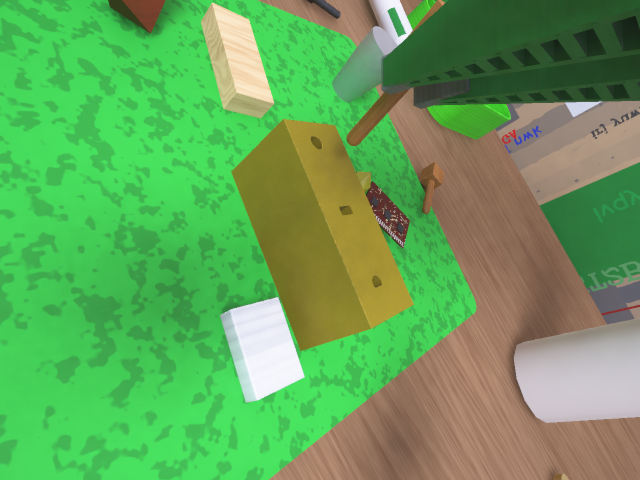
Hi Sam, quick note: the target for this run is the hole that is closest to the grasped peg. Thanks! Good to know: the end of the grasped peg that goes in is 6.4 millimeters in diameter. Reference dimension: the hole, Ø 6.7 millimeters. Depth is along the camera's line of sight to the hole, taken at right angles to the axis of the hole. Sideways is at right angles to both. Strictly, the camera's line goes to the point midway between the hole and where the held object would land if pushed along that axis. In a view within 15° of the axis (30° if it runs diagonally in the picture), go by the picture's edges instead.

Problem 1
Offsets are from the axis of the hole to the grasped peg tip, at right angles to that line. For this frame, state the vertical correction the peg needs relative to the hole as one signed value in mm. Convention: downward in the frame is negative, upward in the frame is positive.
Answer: +9.3 mm

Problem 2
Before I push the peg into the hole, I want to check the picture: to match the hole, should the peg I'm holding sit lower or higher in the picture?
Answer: higher

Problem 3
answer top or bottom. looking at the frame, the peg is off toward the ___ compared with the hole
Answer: bottom

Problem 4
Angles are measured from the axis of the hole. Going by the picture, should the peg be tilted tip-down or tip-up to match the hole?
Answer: tip-up

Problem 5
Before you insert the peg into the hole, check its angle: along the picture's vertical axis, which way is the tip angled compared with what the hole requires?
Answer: Down
